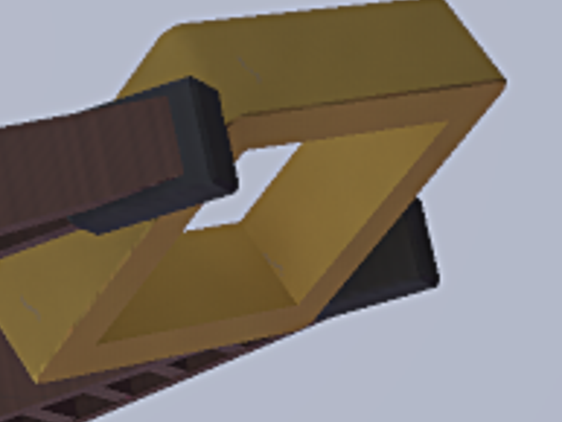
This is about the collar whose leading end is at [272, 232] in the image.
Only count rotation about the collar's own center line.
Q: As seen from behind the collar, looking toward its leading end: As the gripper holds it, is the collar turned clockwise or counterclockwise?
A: clockwise

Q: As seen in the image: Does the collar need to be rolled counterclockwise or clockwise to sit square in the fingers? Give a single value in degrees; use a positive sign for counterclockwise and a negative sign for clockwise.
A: -27
